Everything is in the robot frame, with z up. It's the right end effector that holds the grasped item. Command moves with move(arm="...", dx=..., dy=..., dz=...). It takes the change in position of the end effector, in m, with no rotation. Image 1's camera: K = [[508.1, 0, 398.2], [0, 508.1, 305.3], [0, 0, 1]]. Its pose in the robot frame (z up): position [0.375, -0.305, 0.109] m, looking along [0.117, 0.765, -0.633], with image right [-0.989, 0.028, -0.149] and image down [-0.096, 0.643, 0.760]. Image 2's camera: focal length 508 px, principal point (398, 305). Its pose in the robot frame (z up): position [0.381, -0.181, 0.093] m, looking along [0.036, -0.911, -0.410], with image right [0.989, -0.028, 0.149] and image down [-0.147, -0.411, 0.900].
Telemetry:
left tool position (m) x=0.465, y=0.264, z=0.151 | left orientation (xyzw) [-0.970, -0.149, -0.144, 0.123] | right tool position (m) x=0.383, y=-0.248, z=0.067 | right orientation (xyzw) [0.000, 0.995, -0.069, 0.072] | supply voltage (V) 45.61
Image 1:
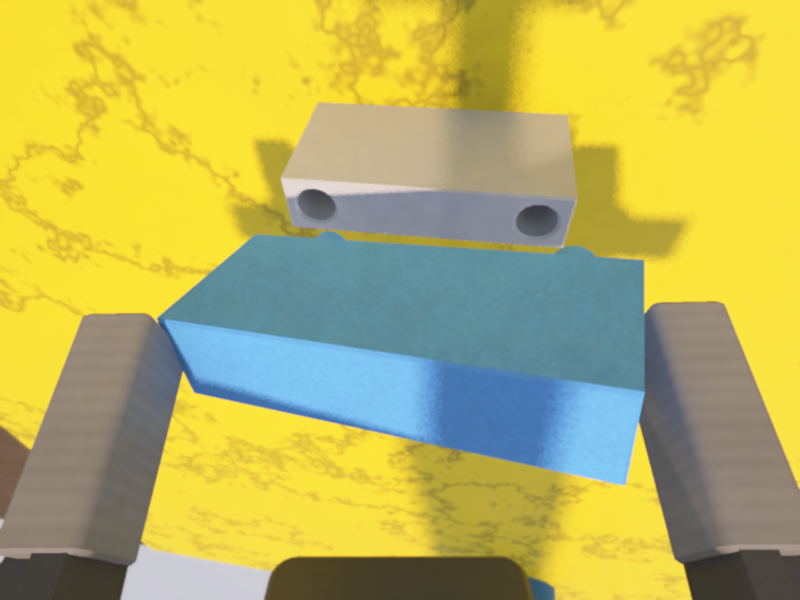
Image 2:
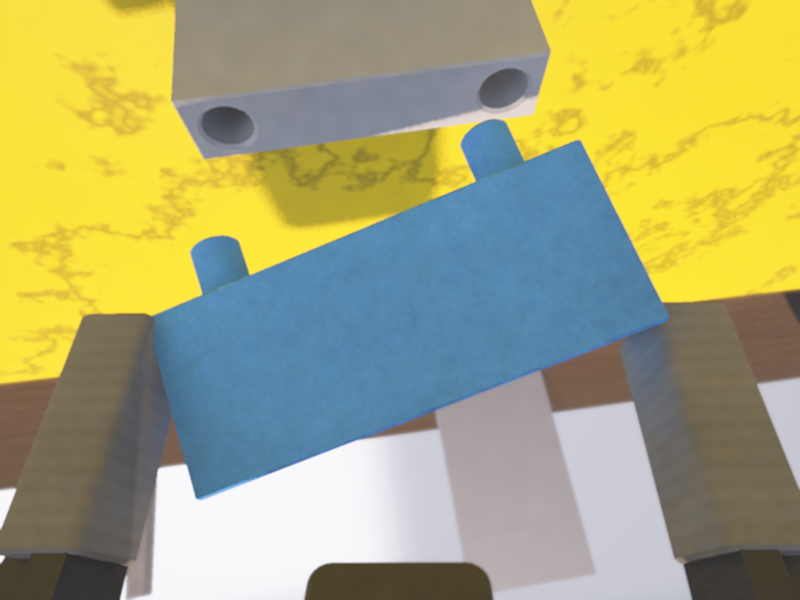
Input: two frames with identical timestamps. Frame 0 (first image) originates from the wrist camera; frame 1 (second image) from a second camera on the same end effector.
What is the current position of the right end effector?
x=0.383, y=-0.248, z=0.067
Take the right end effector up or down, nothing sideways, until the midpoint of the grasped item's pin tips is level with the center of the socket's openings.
move(arm="right", dx=0.000, dy=0.000, dz=-0.013)
